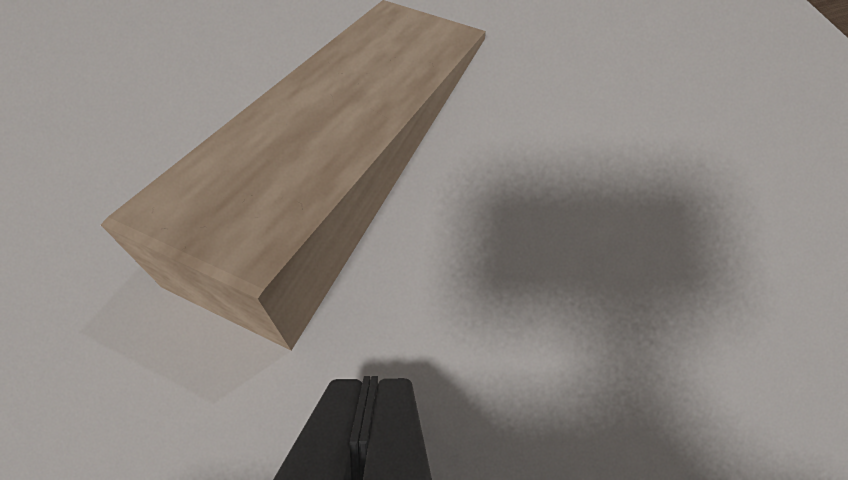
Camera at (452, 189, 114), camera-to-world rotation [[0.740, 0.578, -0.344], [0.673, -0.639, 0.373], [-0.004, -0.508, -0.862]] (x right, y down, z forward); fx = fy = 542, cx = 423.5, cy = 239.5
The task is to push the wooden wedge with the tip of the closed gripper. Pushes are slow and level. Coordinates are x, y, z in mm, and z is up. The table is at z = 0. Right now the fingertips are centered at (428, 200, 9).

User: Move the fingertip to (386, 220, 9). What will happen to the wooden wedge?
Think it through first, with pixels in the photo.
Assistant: The push goes from (372, 410) to (302, 220).
In the photo, it goes mostly up.
The center of mass is at (311, 162).
The push's line passes left of the center of mass.
Pushing up, left of the center of mass, turns it clockwise.
Answer: It slides, and turns clockwise by about 15° (seen from above).
